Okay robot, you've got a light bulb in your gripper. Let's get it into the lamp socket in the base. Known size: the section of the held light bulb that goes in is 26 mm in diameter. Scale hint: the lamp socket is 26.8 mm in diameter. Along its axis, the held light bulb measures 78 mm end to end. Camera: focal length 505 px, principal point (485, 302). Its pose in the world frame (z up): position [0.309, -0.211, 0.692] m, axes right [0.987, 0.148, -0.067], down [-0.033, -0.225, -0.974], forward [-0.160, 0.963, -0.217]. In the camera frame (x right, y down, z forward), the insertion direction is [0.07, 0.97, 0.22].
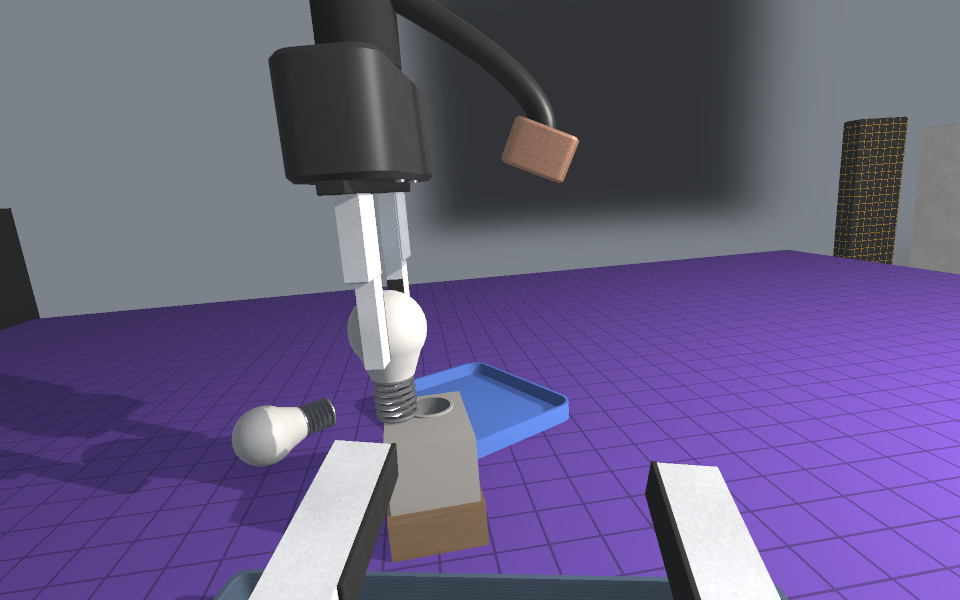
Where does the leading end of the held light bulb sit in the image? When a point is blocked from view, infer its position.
(397, 414)
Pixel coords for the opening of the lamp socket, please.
(429, 405)
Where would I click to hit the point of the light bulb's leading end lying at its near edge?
(397, 422)
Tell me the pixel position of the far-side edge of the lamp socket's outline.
(427, 397)
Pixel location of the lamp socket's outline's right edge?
(450, 402)
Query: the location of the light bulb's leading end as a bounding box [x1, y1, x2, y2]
[378, 406, 416, 423]
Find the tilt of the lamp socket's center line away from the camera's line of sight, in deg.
67°
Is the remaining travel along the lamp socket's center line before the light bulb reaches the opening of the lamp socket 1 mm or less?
yes
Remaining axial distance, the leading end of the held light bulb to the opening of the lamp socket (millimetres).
0.2 mm
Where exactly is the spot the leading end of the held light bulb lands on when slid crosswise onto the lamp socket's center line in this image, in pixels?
(429, 405)
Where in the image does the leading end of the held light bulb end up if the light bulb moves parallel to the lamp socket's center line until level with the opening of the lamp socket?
(397, 414)
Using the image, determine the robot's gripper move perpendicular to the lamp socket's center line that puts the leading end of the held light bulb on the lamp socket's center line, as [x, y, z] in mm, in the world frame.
[16.6, 13.4, 0.0]
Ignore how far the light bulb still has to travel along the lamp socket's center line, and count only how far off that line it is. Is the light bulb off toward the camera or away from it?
toward
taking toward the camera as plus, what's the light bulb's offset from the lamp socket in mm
+7.3 mm
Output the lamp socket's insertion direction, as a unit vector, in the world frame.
[0.00, 0.00, -1.00]
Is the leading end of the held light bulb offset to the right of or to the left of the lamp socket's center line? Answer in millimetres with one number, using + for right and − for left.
-20.1
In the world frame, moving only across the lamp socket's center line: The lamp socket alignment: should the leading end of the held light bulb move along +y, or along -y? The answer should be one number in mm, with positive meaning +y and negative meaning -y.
+13.4
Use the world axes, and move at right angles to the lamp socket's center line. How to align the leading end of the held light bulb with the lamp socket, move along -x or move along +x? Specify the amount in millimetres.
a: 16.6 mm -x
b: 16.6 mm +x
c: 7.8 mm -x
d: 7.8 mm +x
b
